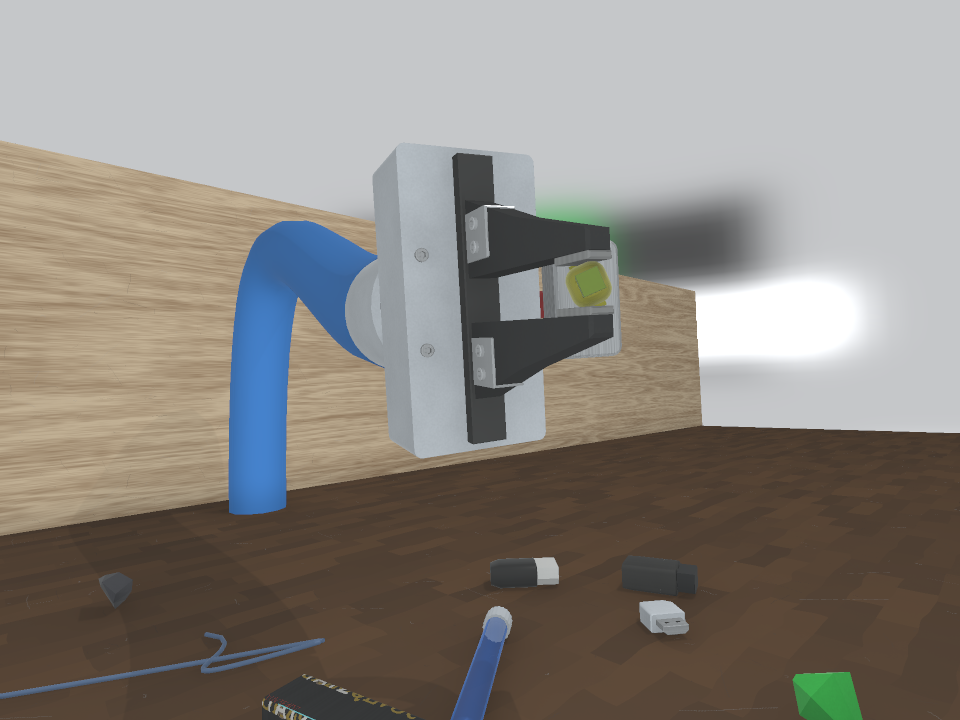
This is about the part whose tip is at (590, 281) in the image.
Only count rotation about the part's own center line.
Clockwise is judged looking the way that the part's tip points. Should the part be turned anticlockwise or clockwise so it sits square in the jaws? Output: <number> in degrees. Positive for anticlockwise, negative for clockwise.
+21
